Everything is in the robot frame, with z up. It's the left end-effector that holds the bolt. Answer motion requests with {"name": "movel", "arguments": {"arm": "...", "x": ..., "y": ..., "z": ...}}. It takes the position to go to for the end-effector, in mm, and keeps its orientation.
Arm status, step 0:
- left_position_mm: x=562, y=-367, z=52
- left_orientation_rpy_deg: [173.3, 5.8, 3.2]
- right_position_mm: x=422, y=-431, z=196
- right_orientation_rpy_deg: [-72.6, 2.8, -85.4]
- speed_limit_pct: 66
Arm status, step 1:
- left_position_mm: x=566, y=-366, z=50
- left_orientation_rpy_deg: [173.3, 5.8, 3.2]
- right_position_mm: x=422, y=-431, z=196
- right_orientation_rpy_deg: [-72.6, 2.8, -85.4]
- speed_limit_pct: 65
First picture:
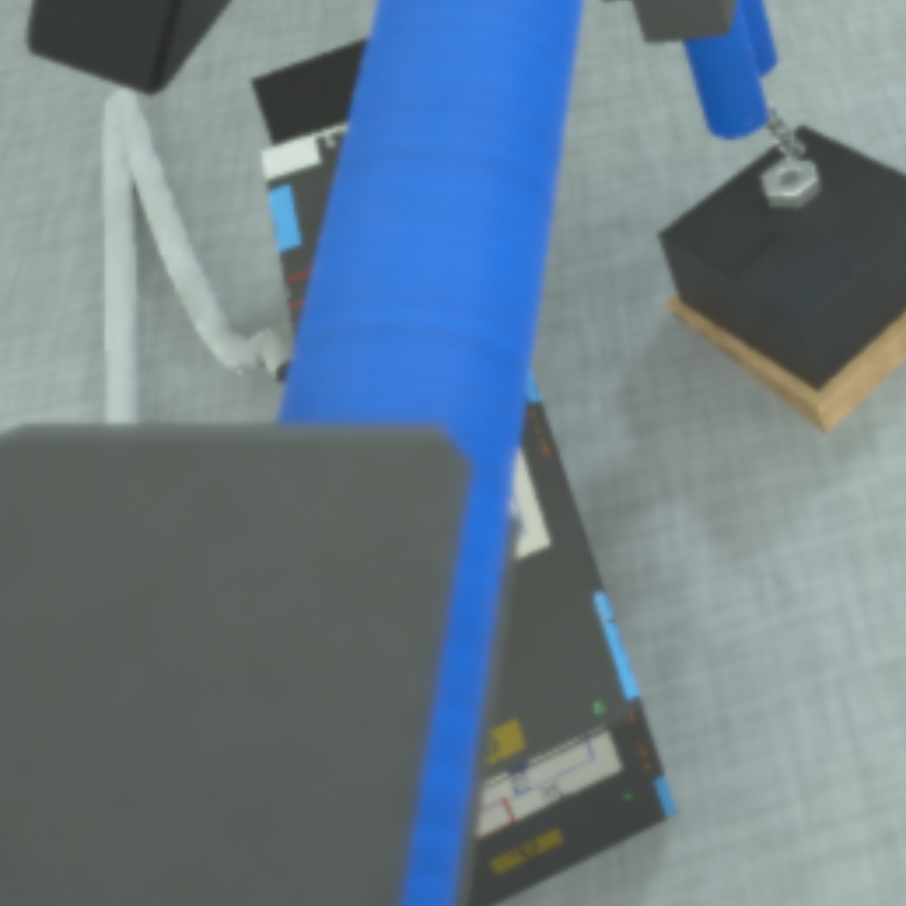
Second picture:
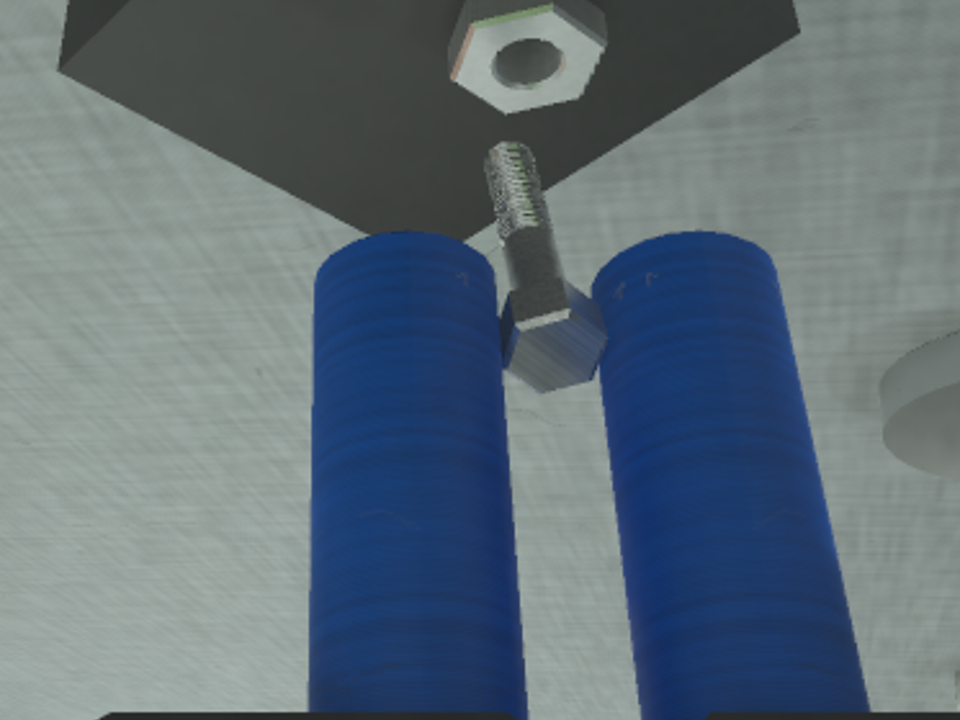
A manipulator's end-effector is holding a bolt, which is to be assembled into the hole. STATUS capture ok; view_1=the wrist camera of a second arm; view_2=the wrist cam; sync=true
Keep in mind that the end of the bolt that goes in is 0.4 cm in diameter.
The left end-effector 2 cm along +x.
{"name": "movel", "arguments": {"arm": "left", "x": 586, "y": -366, "z": 50}}

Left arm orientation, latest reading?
[173.3, 5.8, 3.2]
